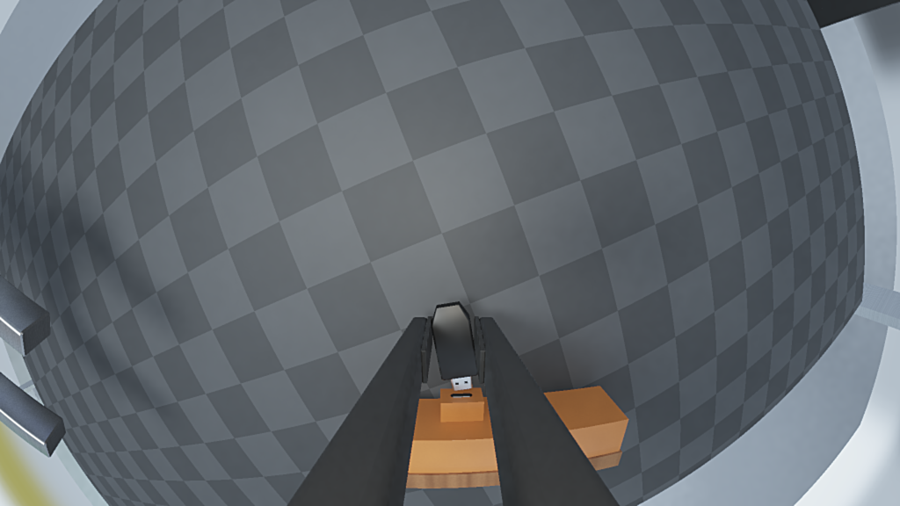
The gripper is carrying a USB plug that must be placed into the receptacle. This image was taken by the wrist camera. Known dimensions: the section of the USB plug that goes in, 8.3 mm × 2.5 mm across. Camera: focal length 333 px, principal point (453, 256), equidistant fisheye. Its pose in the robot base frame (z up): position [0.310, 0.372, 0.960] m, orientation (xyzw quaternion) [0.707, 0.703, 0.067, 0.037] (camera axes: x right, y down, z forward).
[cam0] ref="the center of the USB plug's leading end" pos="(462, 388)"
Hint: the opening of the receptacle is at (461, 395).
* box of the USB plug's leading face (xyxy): [452, 385, 472, 391]
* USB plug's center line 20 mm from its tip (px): (454, 343)
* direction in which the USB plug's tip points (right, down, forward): [0.16, 0.98, 0.12]
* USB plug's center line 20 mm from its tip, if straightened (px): (463, 343)
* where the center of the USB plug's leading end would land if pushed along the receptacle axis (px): (462, 392)
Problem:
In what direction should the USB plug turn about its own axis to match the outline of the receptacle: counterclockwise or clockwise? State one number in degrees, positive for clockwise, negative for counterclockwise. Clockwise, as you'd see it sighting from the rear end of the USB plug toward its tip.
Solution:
-2
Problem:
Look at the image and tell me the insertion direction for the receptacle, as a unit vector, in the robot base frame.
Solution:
[1.00, 0.00, 0.00]
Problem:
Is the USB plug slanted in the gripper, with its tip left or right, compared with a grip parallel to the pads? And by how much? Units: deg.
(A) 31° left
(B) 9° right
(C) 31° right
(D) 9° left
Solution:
B
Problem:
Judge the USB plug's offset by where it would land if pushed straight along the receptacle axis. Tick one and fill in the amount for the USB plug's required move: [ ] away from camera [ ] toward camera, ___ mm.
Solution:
Toward camera, 1.9 mm
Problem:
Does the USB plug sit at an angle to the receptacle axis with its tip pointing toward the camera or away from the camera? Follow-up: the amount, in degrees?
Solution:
1° toward
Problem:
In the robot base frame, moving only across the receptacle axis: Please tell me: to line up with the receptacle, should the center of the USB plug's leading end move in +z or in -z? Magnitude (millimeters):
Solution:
1.9 mm +z
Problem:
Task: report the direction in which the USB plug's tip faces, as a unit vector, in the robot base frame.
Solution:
[0.99, 0.16, 0.03]
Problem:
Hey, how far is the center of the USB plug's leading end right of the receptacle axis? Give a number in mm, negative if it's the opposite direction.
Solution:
0.5
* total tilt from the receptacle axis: 9°
